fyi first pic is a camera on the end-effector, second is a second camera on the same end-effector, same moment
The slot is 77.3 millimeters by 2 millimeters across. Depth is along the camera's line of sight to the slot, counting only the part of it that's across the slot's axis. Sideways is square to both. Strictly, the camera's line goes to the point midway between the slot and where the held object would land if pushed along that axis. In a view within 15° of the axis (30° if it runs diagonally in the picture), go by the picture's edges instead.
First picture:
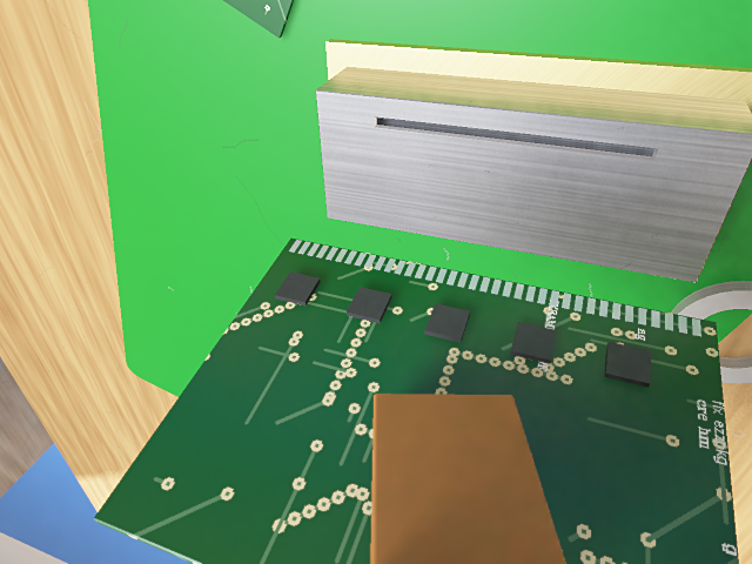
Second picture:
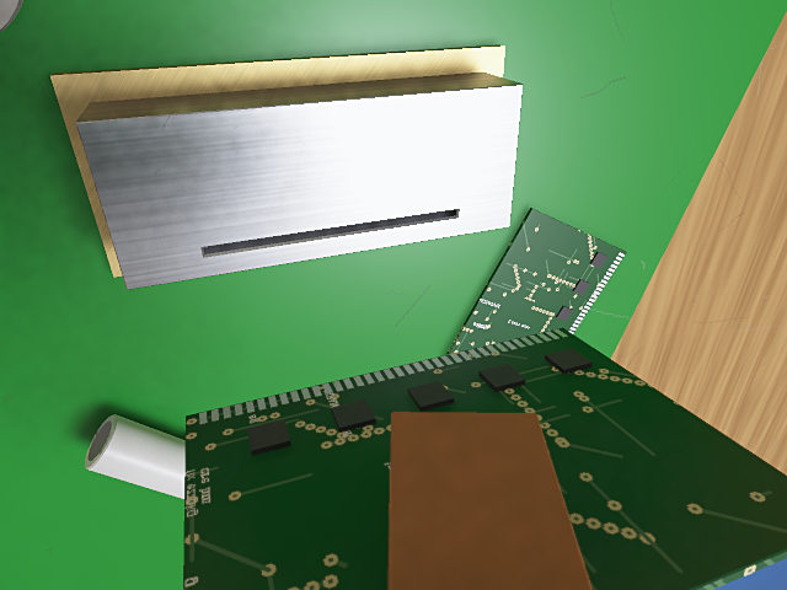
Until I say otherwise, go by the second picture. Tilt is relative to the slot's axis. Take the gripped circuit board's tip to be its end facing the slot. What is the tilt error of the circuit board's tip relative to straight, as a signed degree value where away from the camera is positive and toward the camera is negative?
+7°
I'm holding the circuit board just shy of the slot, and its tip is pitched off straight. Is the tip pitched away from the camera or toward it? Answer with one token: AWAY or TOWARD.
AWAY
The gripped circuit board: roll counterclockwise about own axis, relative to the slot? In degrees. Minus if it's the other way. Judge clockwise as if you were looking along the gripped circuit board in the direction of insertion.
0
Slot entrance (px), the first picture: (504, 137)
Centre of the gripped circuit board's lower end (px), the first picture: (478, 277)
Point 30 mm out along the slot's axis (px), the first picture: (484, 184)
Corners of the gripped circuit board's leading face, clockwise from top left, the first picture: (298, 238), (704, 318), (700, 325), (300, 244)
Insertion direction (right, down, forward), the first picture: [0.34, -0.58, 0.74]
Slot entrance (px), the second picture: (339, 231)
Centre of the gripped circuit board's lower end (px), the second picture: (393, 370)
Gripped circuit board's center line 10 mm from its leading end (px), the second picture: (411, 396)
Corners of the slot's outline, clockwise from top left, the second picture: (208, 248), (453, 211), (453, 216), (210, 254)
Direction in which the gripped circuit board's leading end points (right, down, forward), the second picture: [-0.33, -0.34, 0.88]
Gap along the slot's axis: 68 mm
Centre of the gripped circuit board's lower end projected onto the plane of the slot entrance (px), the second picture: (319, 236)
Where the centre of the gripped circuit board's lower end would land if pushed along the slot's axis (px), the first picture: (526, 137)
